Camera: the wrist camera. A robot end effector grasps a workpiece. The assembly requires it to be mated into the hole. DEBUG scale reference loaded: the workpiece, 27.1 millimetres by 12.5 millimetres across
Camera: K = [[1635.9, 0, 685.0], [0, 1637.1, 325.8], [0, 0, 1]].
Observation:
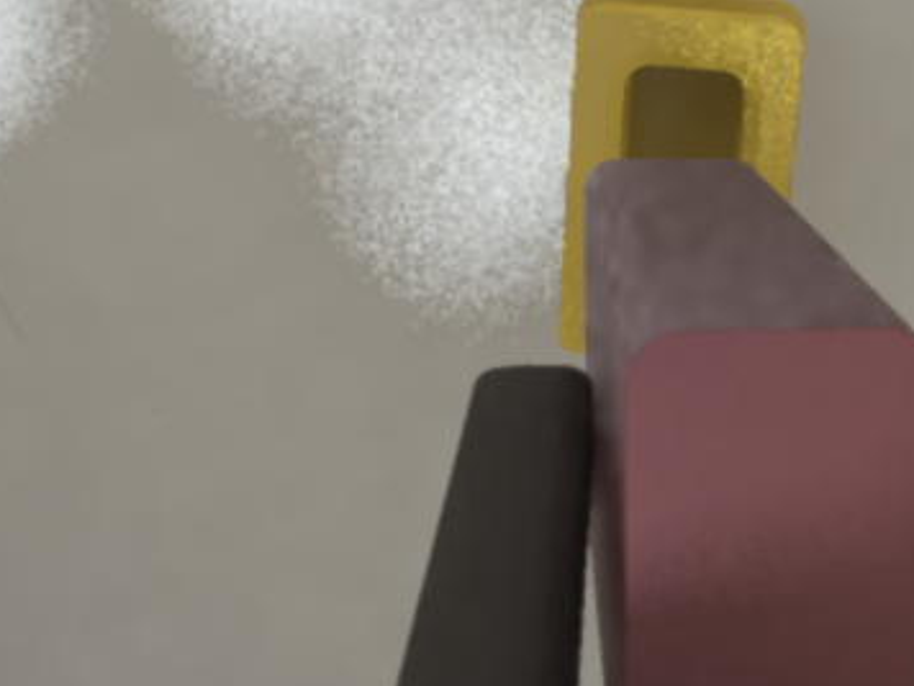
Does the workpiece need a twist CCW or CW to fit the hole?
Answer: It needs a 4° twist CW.

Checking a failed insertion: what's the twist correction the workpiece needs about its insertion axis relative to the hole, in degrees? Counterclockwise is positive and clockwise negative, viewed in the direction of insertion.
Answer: -4°

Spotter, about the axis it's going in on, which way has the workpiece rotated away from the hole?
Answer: Counterclockwise

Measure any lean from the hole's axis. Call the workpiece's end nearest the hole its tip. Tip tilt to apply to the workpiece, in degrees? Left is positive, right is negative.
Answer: -6°

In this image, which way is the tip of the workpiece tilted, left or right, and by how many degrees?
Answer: Left, 6 degrees

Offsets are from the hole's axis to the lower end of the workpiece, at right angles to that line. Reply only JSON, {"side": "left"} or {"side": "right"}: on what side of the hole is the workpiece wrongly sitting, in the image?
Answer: {"side": "right"}

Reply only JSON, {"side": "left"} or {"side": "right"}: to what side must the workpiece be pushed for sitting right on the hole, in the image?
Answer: {"side": "left"}
